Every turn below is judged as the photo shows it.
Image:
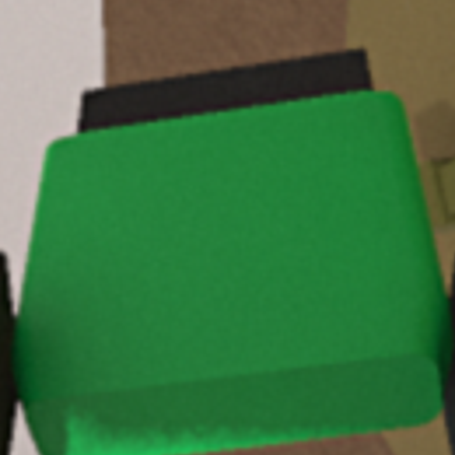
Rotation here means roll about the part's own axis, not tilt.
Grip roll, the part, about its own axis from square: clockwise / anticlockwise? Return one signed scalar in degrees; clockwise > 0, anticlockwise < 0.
-11
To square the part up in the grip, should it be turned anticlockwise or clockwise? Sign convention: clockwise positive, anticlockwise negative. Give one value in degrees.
+11
